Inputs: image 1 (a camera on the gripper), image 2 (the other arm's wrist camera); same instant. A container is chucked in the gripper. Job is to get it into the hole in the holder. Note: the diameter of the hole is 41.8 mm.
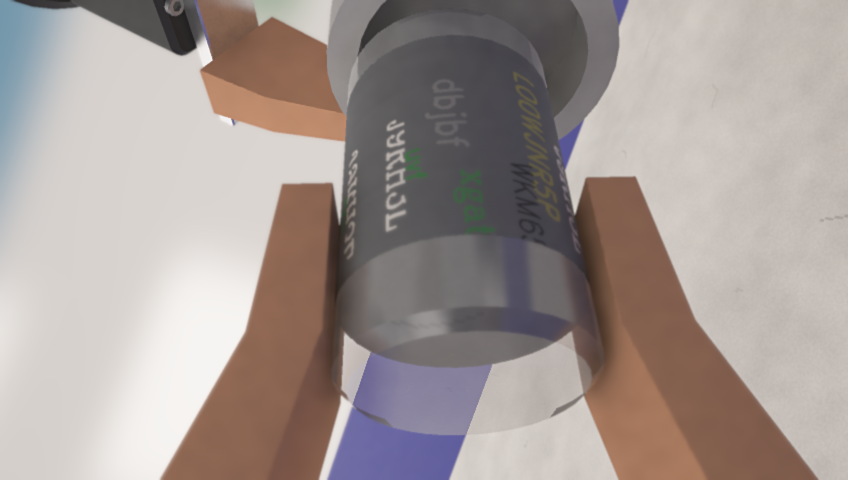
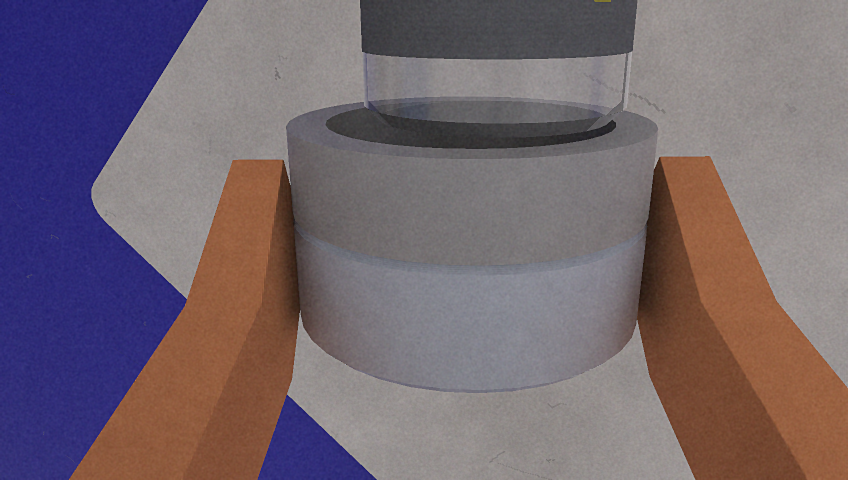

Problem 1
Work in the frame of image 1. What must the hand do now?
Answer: Move the container 5.1 mm right and 2.4 mm towards the camera. Then slide it straight in.
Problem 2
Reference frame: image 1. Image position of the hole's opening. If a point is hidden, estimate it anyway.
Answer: [472, 69]
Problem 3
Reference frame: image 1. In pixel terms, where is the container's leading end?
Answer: [445, 87]
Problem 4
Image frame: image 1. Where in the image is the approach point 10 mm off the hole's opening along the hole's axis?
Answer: [476, 106]
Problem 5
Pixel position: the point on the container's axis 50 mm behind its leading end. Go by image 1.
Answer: [463, 324]
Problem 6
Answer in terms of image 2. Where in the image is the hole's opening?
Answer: [468, 119]
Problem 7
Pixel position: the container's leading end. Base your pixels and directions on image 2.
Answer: [492, 116]
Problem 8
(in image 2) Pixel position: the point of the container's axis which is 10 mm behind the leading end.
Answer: [494, 41]
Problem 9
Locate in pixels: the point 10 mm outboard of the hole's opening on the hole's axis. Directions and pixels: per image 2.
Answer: [470, 48]
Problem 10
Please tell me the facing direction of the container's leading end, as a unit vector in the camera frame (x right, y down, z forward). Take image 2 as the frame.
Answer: [0.01, 0.94, 0.34]
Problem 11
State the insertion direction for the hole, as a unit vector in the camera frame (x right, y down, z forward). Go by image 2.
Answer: [0.01, 0.94, 0.34]
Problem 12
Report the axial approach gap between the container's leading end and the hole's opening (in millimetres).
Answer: 1.2 mm
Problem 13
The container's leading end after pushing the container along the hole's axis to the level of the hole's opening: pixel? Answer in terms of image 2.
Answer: [492, 125]
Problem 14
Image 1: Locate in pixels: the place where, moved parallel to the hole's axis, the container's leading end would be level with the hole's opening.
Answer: [445, 82]
